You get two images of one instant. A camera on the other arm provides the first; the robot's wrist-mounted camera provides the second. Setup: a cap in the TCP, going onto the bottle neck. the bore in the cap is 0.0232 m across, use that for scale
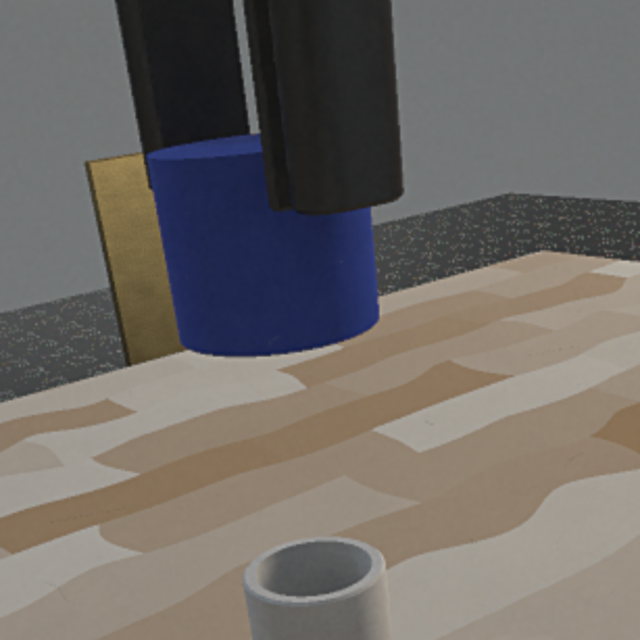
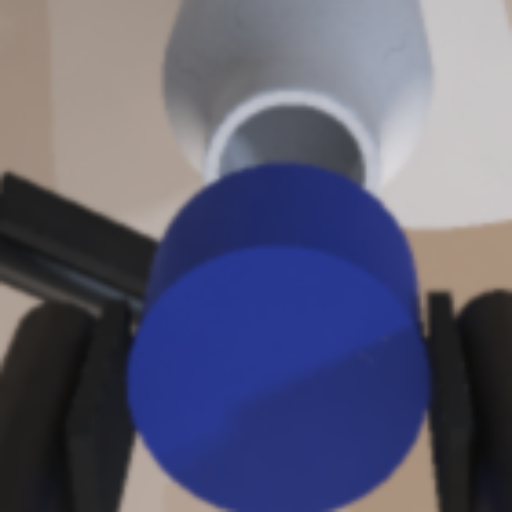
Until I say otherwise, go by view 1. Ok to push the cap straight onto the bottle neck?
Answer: Yes. It's lined up and straight, so slide it straight on.
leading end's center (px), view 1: (279, 328)
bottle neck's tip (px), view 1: (313, 567)
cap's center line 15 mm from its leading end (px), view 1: (264, 212)
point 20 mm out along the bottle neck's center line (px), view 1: (297, 445)
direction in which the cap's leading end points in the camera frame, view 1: [0.10, 0.87, 0.48]
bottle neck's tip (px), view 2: (292, 174)
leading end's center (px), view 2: (284, 287)
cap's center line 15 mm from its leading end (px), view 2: (281, 348)
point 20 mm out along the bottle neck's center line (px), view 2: (288, 231)
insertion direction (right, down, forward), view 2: [0.01, -0.33, 0.94]
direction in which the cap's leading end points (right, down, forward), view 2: [0.00, -0.33, 0.94]
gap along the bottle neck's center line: 37 mm
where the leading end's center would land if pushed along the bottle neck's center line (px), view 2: (292, 171)
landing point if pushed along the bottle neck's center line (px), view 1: (311, 568)
